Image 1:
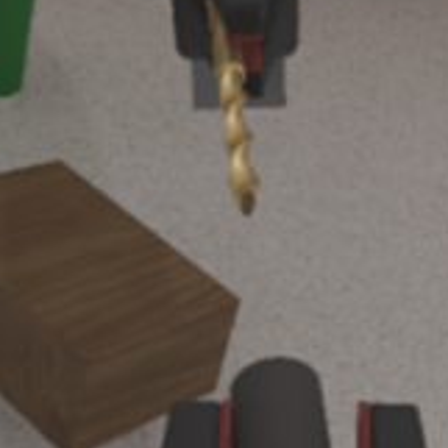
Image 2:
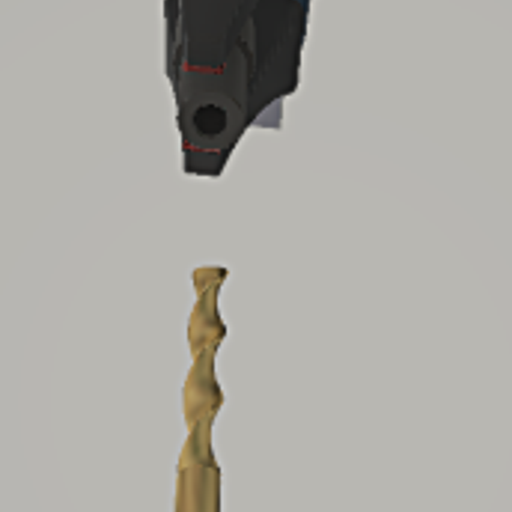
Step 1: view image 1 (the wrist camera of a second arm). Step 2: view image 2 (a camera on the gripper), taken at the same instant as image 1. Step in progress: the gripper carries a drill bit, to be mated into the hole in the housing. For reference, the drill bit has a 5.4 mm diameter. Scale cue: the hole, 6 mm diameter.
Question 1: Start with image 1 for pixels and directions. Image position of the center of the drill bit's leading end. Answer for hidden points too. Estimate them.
x=247, y=203
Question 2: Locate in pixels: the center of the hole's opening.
x=275, y=387
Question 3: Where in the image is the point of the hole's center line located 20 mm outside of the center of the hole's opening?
x=264, y=289
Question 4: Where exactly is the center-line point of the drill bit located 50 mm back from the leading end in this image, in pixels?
x=227, y=53
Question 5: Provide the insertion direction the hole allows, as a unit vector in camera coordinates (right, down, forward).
[0.14, 0.63, -0.76]
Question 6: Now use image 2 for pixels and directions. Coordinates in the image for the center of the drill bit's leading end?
x=210, y=272
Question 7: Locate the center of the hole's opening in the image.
x=210, y=121
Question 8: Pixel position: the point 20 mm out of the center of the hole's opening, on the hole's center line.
x=207, y=187
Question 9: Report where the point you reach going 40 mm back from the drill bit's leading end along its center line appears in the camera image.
x=199, y=472
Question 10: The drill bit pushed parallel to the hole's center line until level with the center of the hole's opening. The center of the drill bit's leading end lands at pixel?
x=217, y=117
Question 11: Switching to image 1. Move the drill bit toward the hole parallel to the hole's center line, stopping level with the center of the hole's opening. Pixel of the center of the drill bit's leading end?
x=268, y=393
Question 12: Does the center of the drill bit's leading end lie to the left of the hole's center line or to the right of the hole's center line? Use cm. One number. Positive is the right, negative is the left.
-0.10
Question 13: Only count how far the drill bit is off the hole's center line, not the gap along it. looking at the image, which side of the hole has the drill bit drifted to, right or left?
left
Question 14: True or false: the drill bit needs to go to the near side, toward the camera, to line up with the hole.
True
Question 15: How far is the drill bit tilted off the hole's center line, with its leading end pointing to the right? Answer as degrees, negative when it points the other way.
0.9
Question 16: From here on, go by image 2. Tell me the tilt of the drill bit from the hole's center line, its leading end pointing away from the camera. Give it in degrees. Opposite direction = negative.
1.0
